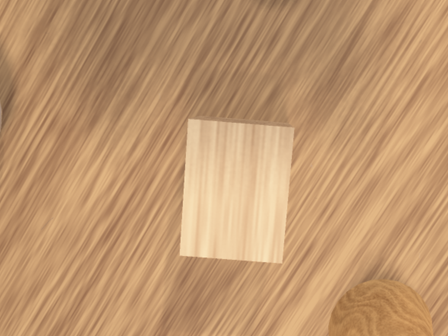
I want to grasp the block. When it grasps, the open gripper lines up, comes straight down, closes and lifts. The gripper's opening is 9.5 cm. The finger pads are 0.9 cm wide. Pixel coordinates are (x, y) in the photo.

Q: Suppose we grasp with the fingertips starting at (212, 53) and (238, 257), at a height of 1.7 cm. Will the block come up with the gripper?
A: Yes
